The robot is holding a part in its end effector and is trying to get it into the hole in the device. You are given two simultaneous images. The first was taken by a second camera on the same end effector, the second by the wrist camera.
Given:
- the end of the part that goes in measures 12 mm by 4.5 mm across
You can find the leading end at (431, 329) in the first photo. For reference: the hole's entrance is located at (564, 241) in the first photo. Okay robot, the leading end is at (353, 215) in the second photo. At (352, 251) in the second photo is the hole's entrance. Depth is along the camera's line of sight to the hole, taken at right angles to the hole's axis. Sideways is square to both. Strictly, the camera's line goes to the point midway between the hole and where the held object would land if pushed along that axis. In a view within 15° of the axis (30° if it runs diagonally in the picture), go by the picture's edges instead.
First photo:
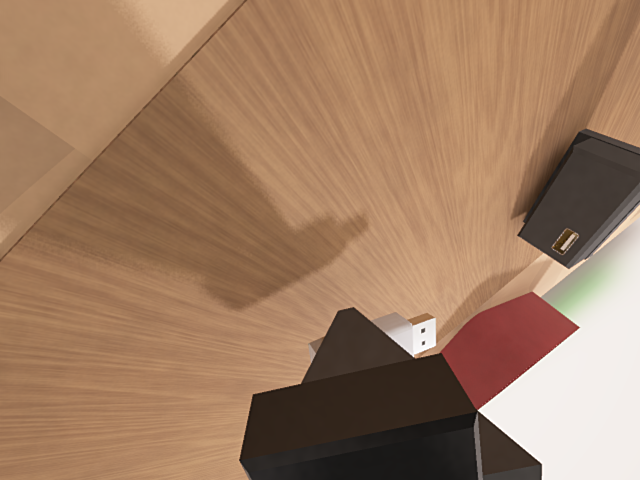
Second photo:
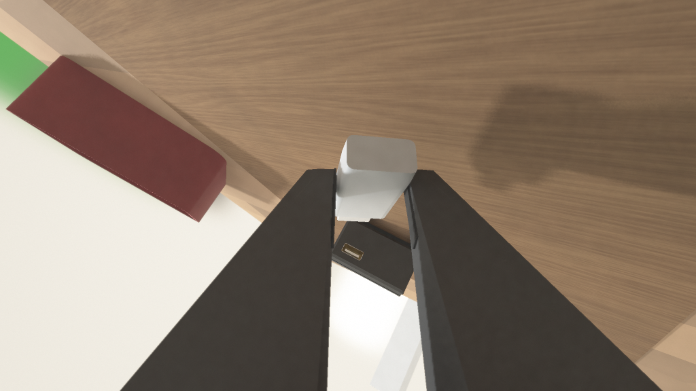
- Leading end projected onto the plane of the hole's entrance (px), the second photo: (351, 254)
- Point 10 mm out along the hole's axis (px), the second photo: (352, 248)
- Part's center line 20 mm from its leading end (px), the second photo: (362, 194)

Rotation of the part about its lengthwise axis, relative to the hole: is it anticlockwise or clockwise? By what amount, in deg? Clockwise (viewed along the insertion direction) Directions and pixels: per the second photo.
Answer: 28° anticlockwise

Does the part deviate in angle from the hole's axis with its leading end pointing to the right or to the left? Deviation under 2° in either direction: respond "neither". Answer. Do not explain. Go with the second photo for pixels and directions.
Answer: Left

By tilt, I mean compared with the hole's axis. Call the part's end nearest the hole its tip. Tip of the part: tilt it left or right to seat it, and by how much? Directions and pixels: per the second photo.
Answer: Right by 8°
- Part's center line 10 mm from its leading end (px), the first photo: (409, 337)

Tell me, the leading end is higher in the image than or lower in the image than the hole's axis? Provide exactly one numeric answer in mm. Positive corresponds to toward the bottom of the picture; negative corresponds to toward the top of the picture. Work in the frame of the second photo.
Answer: 1.6
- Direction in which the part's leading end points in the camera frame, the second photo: [-0.14, 0.40, 0.91]
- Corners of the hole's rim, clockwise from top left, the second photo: (345, 243), (363, 252), (359, 260), (341, 250)
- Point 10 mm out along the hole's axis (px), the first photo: (551, 249)
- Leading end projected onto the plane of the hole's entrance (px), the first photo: (568, 244)
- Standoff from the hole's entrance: 85.5 mm

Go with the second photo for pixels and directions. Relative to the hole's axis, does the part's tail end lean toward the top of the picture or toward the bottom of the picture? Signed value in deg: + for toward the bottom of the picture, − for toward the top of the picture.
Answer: -4

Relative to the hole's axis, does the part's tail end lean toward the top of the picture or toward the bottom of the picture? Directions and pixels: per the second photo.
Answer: Up
